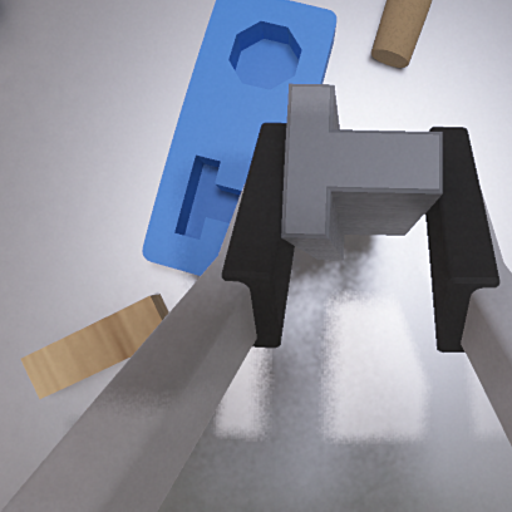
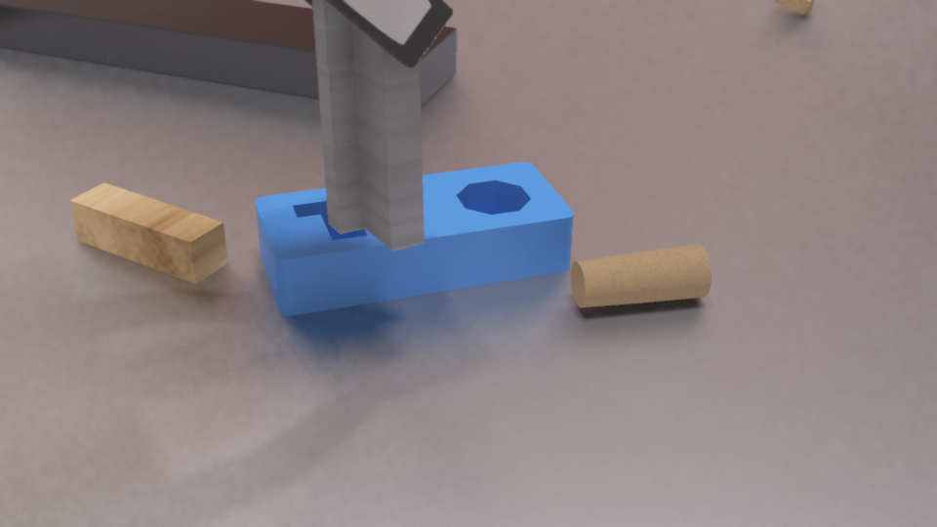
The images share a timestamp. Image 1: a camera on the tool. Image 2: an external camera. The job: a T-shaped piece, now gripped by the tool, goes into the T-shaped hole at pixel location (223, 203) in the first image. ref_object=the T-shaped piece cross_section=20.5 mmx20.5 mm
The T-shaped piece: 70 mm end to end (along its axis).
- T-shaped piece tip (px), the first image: (362, 218)
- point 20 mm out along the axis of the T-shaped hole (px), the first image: (212, 194)
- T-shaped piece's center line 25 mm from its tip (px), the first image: (362, 204)
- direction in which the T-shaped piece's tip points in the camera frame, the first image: [0.02, 0.22, 0.98]
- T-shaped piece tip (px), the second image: (387, 232)
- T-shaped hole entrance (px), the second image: (340, 218)
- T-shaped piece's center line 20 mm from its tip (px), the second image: (384, 149)
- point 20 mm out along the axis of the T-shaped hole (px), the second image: (337, 148)
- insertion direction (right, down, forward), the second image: [-0.01, 0.85, 0.52]
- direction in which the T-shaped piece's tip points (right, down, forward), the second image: [0.01, 0.90, 0.44]
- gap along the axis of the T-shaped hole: 14.0 mm
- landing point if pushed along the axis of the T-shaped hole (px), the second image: (389, 284)
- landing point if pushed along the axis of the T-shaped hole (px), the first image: (357, 222)
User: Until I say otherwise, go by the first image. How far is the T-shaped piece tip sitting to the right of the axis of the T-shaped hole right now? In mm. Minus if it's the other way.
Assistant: 34.9
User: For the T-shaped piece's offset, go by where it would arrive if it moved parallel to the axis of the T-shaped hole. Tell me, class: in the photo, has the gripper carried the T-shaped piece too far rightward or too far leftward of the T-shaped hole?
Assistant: It has carried it too far rightward.
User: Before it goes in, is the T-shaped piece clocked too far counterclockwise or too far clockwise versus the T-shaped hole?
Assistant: counterclockwise
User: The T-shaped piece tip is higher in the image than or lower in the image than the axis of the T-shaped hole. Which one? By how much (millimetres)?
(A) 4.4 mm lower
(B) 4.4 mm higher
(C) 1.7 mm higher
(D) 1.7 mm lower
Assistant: A
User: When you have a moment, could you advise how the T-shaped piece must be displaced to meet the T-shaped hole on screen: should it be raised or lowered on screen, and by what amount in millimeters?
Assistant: Raised, 4.4 mm
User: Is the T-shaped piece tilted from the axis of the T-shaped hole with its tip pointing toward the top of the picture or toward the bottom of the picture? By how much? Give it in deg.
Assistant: 1 degree down
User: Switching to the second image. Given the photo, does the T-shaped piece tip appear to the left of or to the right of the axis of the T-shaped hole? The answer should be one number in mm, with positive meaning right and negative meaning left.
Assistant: 11.3
